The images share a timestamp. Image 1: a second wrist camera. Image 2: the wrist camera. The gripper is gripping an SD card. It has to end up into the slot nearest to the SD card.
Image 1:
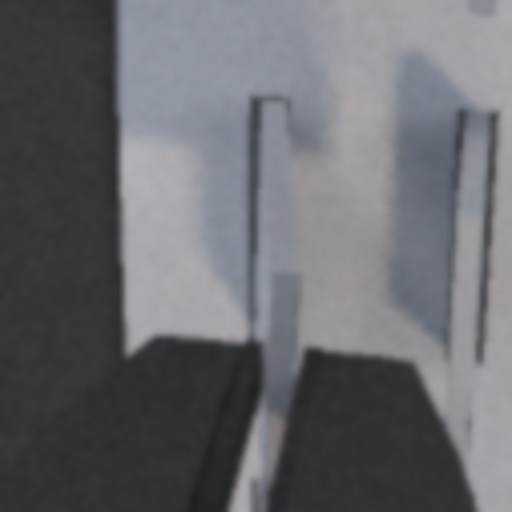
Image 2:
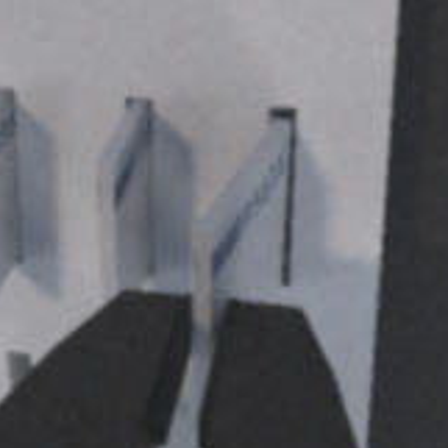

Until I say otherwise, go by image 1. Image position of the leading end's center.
[269, 223]
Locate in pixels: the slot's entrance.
[268, 228]
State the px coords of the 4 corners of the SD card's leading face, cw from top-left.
[262, 98], [286, 99], [277, 339], [254, 338]
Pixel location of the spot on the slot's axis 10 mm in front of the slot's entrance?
[251, 279]
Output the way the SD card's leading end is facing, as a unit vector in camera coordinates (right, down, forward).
[-0.13, -0.29, 0.95]
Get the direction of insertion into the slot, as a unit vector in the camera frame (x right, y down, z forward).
[0.04, -0.28, 0.96]
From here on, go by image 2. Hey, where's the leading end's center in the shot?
[277, 205]
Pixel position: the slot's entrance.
[279, 199]
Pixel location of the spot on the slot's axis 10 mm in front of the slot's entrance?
[272, 234]
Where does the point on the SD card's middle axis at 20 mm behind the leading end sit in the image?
[233, 277]
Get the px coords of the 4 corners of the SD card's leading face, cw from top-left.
[275, 117], [291, 120], [280, 287], [265, 284]
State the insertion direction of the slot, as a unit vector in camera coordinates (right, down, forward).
[0.04, -0.28, 0.96]
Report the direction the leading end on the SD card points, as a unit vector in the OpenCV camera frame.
[0.20, -0.27, 0.94]
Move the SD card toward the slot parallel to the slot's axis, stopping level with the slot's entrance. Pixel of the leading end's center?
[278, 204]
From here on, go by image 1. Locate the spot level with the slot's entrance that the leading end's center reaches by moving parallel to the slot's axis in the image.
[270, 221]
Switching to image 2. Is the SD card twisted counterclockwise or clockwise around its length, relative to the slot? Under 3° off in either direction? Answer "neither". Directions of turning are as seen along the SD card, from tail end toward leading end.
neither
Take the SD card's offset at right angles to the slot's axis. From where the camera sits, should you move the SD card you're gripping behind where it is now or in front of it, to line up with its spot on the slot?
In front
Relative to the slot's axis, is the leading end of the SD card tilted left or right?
Right
